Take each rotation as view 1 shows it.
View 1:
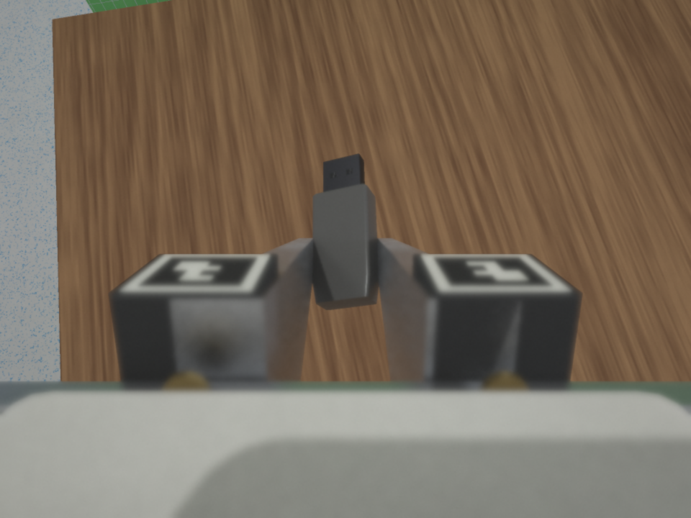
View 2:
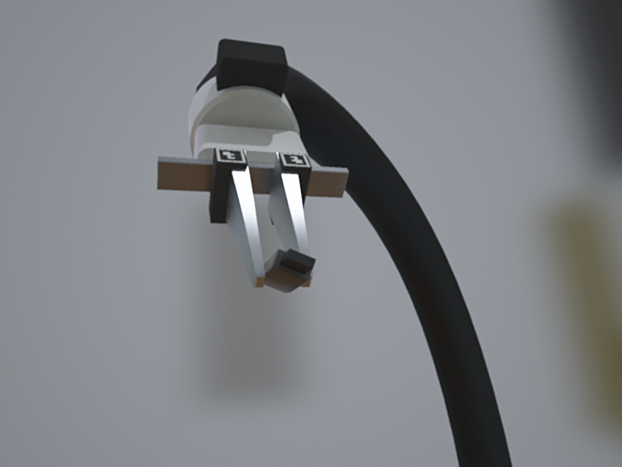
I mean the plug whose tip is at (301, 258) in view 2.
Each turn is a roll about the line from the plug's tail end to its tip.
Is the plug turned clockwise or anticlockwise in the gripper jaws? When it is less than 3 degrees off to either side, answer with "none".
Anticlockwise
